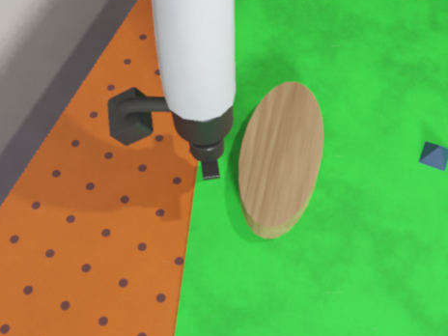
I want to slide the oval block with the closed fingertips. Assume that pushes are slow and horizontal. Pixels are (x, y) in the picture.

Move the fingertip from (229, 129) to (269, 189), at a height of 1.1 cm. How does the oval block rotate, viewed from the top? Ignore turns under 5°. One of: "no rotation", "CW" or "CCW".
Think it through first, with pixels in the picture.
In the picture, it goes mostly down.
The center of mass is at (281, 157).
The push's line passes left of the center of mass.
Pushing down, left of the center of mass, turns it counterclockwise.
Answer: CCW
